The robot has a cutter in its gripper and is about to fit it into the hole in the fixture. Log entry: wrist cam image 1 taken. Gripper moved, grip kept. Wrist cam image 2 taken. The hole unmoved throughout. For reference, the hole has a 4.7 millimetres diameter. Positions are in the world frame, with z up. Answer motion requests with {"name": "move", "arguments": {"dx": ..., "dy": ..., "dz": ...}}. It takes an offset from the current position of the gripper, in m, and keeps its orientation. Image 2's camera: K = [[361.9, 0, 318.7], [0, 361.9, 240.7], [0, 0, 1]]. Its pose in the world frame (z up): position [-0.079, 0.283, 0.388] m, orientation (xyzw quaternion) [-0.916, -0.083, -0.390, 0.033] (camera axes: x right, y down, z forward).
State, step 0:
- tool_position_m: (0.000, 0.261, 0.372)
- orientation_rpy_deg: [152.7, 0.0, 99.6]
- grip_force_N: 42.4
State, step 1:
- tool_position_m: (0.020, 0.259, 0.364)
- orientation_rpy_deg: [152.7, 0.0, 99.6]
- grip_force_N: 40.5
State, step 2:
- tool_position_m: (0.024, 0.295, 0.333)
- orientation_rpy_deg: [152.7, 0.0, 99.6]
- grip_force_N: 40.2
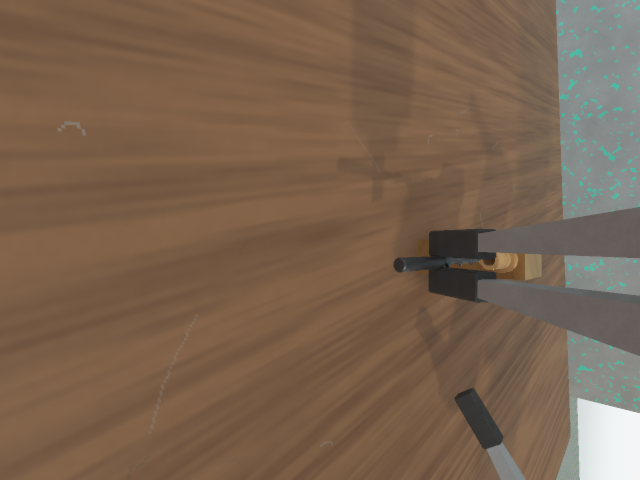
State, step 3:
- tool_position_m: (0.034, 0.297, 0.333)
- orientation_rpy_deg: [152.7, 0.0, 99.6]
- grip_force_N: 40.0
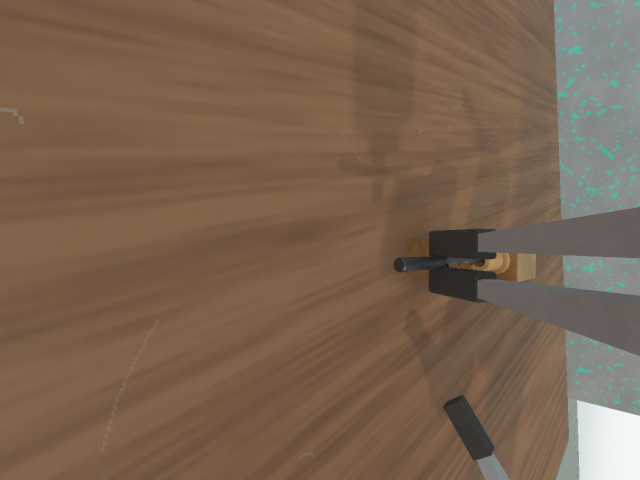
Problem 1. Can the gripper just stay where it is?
{"name": "move", "arguments": {"dx": 0.000, "dy": 0.000, "dz": 0.000}}
